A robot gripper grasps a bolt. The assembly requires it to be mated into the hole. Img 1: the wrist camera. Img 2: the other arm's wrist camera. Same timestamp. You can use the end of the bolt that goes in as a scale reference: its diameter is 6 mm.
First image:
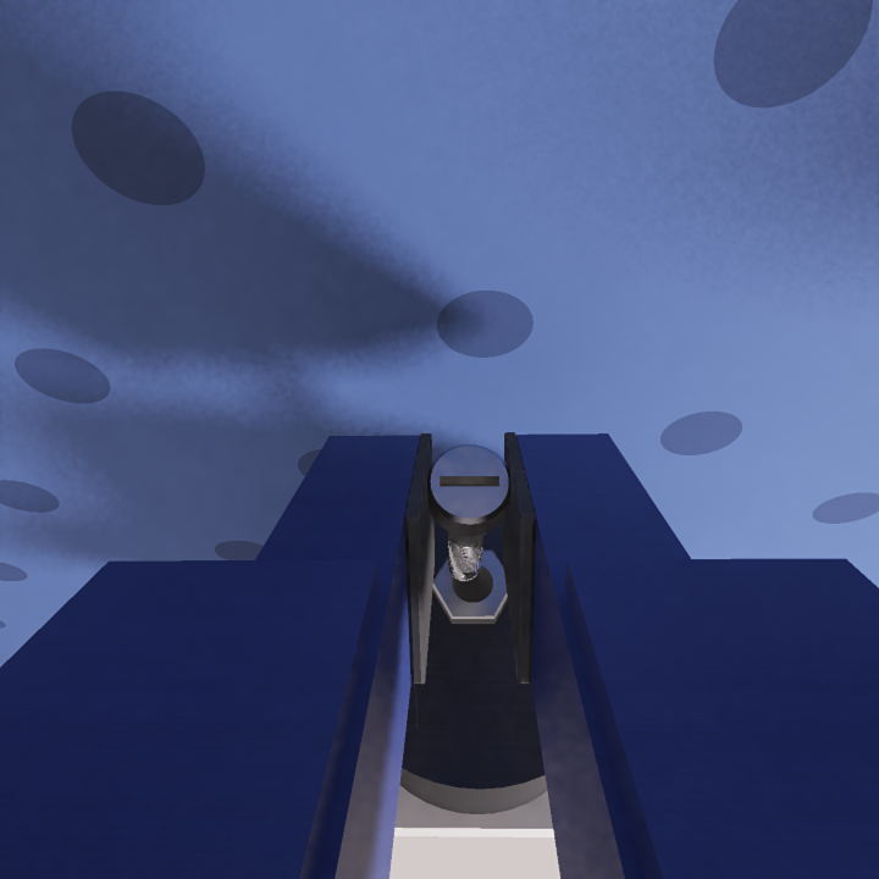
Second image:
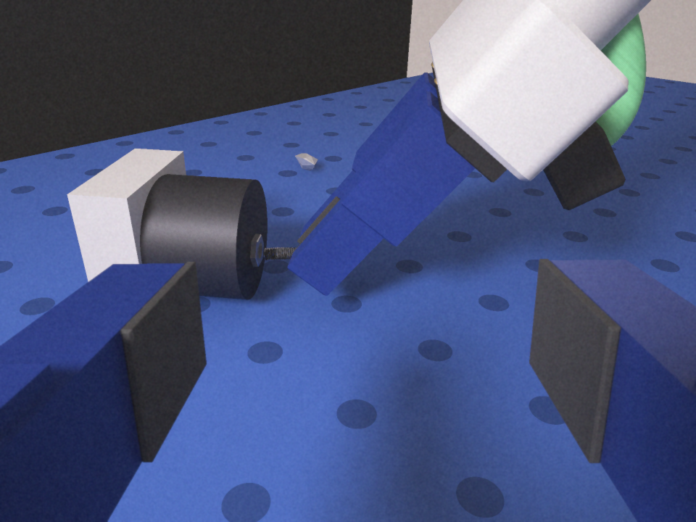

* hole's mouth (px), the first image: (472,582)
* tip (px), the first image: (464,565)
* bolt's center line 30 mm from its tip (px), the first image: (468,505)
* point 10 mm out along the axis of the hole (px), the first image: (473,560)
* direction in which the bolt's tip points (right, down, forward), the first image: [0.01, 0.46, 0.89]
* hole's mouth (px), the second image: (260,250)
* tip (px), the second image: (265,254)
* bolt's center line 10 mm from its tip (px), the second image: (286,253)
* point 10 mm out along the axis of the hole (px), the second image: (281,252)
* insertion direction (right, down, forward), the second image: [-0.99, -0.07, 0.08]
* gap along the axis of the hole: 2.0 mm
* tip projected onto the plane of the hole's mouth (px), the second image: (261,253)
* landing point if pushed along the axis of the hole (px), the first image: (464,570)
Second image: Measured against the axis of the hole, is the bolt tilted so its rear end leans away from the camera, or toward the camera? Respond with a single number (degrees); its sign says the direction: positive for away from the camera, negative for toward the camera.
-5
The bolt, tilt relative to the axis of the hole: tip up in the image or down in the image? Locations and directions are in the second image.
down
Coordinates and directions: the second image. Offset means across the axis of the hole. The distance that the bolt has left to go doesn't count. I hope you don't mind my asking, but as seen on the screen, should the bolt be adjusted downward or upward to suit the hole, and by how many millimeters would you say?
Upward, 1.4 mm
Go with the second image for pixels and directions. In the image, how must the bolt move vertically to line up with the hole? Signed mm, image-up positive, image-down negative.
+1.4 mm
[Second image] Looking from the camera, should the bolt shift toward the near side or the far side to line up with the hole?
Near side
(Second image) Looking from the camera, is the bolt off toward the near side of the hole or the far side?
Far side
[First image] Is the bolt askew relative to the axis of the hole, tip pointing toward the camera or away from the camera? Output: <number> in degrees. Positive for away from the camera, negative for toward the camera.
+7
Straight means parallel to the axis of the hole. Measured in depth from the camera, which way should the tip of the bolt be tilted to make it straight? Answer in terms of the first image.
Toward the camera
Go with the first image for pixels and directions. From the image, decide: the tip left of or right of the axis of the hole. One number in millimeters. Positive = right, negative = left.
-1.5
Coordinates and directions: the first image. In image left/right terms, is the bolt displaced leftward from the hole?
Yes
